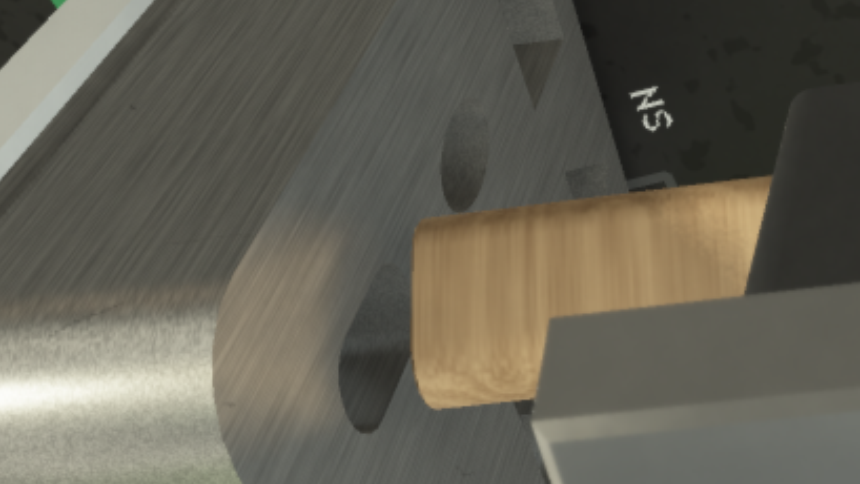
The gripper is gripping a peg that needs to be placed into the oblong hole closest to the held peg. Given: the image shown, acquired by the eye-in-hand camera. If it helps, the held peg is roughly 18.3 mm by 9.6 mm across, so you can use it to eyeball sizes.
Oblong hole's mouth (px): (379, 346)
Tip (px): (427, 312)
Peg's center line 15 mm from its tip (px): (584, 294)
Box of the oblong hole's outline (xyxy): [338, 263, 415, 433]
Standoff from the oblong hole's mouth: 3.5 mm
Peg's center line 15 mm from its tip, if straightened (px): (580, 299)
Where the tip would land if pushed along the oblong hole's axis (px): (392, 315)
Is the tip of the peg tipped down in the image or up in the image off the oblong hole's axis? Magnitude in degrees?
2 degrees down
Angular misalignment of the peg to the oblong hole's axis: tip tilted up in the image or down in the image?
Down
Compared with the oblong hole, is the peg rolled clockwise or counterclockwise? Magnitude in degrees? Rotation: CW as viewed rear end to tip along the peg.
31 degrees counterclockwise
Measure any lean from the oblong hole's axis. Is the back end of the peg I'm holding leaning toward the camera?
No.
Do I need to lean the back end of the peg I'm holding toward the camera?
Yes.
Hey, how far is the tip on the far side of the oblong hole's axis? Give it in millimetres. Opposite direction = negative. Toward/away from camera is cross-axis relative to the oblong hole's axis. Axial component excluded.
3.2
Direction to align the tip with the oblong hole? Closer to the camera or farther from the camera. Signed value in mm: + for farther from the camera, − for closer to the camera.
-3.2
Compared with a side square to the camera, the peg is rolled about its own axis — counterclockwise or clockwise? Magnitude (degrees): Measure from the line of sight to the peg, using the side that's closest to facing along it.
21 degrees clockwise
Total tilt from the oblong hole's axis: 6 degrees
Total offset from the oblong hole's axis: 4.2 mm
